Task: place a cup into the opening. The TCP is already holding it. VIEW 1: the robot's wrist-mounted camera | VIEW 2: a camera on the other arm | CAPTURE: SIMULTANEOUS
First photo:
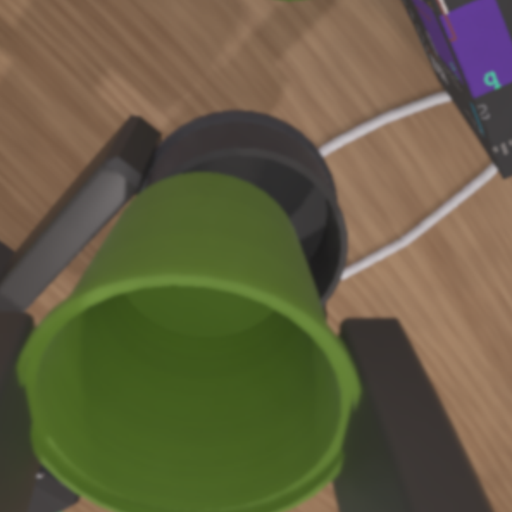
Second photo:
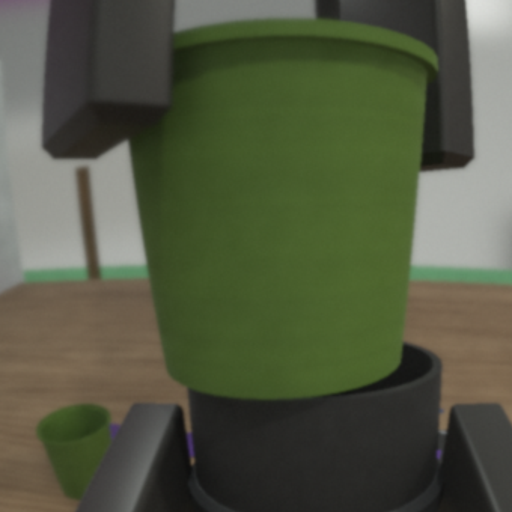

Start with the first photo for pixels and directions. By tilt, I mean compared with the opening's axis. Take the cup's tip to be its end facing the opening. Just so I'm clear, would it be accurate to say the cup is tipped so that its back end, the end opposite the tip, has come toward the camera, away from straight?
No
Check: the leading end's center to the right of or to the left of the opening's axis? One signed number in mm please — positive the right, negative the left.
-6.9
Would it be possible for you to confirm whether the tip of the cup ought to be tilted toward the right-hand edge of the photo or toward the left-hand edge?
It ought to be tilted toward the left-hand edge.
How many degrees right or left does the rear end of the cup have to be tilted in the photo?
2° right.
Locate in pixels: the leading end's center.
(204,261)
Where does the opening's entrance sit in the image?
(240,253)
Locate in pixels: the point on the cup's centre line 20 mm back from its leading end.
(197,323)
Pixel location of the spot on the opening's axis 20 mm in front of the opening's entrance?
(244,308)
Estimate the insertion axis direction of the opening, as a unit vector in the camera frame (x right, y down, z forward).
[0.06, -0.47, 0.88]
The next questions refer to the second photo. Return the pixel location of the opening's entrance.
(313,359)
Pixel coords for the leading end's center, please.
(283,355)
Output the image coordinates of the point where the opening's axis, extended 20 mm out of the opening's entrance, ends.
(311,236)
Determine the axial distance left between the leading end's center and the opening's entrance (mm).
2.1
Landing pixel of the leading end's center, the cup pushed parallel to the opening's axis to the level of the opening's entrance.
(283,368)
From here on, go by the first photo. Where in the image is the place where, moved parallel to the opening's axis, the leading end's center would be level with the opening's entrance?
(204,256)
